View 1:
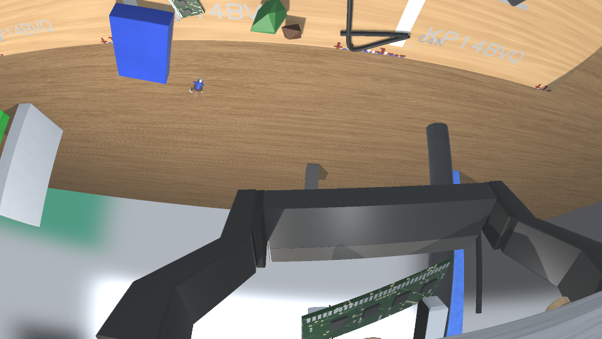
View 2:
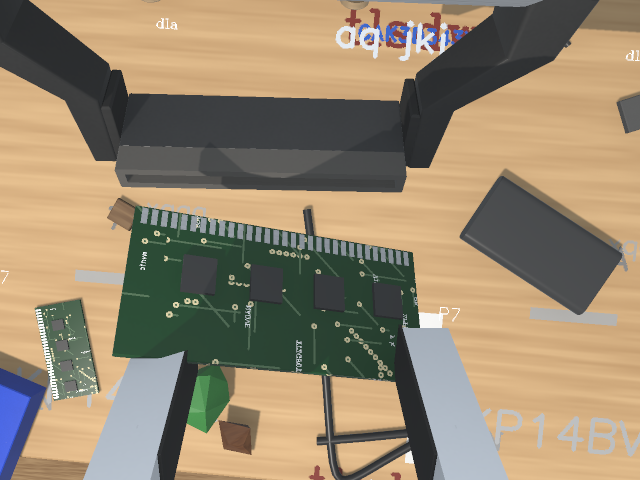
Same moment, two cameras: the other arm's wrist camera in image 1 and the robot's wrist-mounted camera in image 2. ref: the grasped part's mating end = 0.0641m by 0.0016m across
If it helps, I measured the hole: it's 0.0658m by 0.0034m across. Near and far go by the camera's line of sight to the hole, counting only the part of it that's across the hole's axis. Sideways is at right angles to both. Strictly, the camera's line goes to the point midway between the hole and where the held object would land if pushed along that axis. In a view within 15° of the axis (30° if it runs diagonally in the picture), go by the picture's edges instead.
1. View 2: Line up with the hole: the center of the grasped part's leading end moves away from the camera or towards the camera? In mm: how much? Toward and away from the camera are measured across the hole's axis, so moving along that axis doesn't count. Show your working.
View 2: leading end at (283, 231), hole at (262, 181)
View 1: leading end at (385, 287), hole at (376, 248)
Let g be the gap along the axis, d the offset away from view 2's camera, and s the offset to the right in view 2
s ≈ 5.2 mm
In view 2 it looks 10.9 mm out along the axis: 0.82 g + 0.57 d - 0.01 s = 10.9
In view 1 it looks 13.3 mm out along the axis: 0.63 g - 0.71 d - 0.32 s = 13.3
Solving: g = 17.3 mm, d = -5.7 mm
So: Away, 5.7 mm
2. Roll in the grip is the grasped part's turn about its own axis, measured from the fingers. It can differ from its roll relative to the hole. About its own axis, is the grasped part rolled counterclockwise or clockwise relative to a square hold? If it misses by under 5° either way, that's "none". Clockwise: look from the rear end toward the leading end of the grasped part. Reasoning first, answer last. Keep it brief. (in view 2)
Across its leading end, its midline runs from (140, 207) to (406, 252)
Square in the fingers, that would run from (143, 229) to (420, 233)
So it's rolled about 18° clockwise
So: Clockwise
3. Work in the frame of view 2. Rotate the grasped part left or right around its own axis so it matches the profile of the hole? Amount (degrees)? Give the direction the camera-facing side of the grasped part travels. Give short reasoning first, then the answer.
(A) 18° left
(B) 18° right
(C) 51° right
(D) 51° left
Across its leading end, its midline runs from (140, 207) to (406, 252)
Matched to the hole, that would run from (143, 229) to (420, 233)
So it's rolled about 18° right
So: A
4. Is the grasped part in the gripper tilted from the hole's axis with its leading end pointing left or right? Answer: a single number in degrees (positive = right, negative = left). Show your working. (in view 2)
Leading end at (283, 231)
30 mm back along its center line: (281, 363)
If it were straight, that would be at (281, 362)
The difference has a component of 0.3 px right
At about 5.04 px/mm, that's 0.3 / 5.04 = 0.1 mm
Its rear end leans asin(0.1 / 30) = 0° that way
So: 0
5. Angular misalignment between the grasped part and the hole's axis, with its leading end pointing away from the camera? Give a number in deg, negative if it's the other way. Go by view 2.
-1
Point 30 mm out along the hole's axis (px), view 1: (363, 293)
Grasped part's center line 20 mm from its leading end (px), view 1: (375, 311)
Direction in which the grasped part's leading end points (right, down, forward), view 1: [-0.02, -0.77, -0.64]
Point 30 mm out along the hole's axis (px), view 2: (258, 293)
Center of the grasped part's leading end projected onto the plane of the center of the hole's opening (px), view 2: (285, 168)
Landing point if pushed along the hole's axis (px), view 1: (395, 260)
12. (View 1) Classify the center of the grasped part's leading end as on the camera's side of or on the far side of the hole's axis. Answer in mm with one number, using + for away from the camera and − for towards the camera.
-2.7
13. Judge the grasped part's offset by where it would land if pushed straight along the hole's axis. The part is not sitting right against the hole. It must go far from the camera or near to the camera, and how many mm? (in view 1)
Far from the camera, by 2.7 mm.
